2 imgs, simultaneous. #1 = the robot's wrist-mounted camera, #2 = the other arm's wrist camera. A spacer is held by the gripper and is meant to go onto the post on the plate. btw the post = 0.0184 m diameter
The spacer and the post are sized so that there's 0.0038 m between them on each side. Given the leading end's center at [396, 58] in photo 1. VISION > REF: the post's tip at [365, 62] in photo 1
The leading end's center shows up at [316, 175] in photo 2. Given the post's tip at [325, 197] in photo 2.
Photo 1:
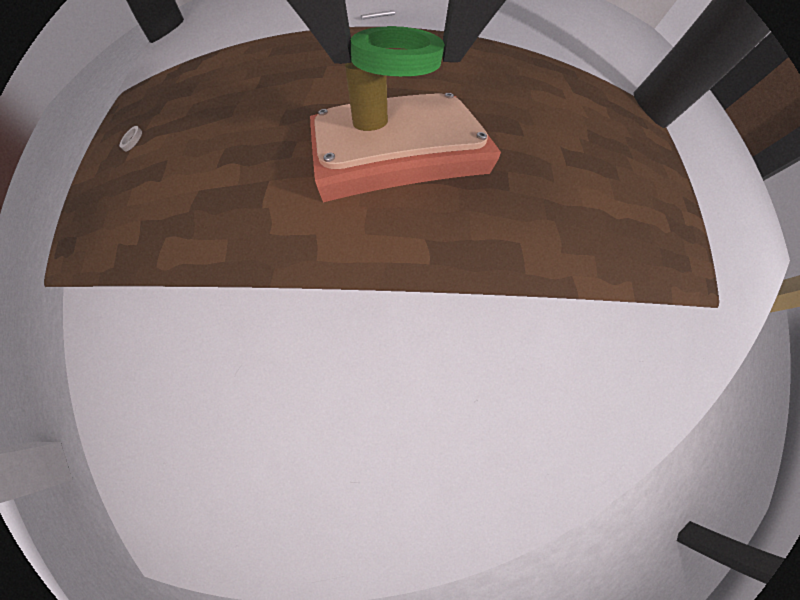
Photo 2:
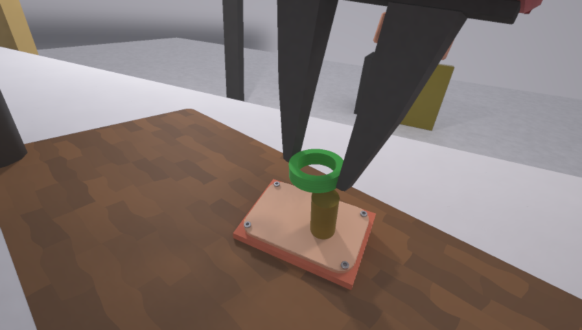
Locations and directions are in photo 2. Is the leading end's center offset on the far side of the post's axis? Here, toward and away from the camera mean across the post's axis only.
yes
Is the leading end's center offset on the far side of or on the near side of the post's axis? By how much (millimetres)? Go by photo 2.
far side, 14.7 mm
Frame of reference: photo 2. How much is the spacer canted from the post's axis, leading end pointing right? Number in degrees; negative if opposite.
1
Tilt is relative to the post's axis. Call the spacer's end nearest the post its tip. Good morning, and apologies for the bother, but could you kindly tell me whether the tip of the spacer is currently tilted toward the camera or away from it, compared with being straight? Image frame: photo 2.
Toward
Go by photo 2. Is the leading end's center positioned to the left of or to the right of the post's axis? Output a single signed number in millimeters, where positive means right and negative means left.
-7.0
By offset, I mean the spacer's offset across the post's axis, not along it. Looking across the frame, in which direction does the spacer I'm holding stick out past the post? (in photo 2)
To the left.
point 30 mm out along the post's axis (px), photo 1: [361, 3]
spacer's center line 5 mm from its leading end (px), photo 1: [397, 48]
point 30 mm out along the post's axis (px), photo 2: [328, 162]
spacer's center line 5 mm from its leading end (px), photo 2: [316, 169]
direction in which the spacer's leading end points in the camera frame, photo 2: [0.02, 0.82, 0.58]
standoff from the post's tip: 4.7 mm
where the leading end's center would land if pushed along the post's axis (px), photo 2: [315, 180]
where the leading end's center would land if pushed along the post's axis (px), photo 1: [396, 67]
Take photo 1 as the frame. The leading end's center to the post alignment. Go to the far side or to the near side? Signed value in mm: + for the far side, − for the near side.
9.4
